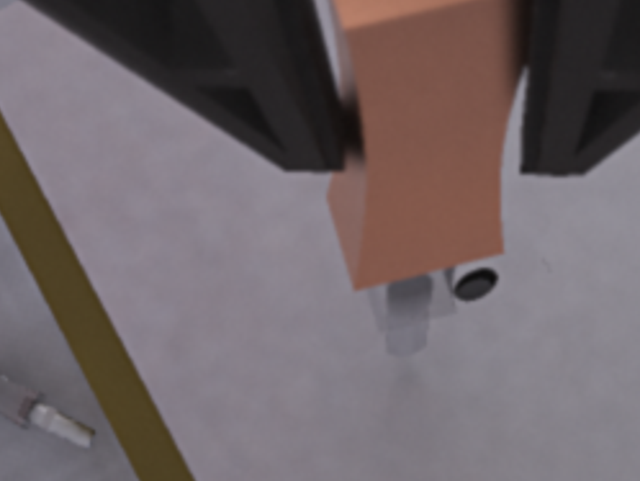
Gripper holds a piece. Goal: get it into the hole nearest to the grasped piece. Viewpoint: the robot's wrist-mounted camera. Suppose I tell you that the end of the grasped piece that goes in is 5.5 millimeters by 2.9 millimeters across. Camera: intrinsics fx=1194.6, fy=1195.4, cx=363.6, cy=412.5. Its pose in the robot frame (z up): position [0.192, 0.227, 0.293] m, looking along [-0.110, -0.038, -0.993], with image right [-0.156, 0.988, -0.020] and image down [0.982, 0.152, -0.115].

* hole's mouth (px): (475, 284)
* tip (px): (406, 348)
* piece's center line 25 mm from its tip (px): (411, 262)
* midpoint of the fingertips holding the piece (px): (432, 150)
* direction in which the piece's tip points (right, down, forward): [0.01, 0.33, 0.94]
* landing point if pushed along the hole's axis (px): (405, 354)

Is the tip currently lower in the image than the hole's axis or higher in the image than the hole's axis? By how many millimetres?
9.5 mm lower

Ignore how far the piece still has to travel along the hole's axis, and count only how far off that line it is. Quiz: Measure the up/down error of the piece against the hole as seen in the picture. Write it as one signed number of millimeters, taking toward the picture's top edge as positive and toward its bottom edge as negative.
-9.5 mm

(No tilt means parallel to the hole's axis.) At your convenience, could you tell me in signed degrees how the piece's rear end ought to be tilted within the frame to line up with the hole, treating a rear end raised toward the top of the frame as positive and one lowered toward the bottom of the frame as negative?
-13°

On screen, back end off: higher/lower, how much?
Higher, 13°

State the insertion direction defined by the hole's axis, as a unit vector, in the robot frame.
[0.00, 0.00, -1.00]

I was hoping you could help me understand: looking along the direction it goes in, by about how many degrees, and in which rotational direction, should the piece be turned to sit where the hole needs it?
13° counterclockwise

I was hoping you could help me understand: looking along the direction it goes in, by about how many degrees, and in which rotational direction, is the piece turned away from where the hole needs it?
13° clockwise

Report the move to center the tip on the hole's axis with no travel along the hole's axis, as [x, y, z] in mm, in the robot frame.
[-10.8, 7.9, 0.0]

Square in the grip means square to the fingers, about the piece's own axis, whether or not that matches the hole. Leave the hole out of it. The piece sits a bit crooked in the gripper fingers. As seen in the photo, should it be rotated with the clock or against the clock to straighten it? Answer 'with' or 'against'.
with

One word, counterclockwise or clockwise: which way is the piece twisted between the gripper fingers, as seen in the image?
counterclockwise

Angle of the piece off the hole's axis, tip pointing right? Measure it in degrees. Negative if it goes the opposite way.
-1

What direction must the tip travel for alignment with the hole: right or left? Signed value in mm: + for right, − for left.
9.4

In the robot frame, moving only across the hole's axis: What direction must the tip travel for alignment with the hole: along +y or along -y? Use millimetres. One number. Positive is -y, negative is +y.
-7.9
